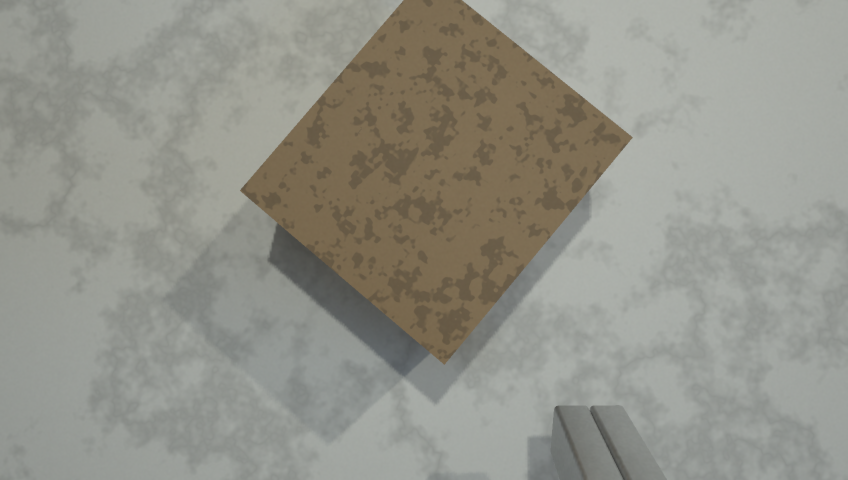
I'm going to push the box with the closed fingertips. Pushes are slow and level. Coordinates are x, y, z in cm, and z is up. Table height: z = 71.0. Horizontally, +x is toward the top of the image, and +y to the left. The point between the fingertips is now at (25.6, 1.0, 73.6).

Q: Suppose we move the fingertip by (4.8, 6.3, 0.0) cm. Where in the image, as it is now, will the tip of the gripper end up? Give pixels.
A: (324, 228)

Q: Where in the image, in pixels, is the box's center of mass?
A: (435, 176)

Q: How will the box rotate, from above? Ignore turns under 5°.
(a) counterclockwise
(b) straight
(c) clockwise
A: c
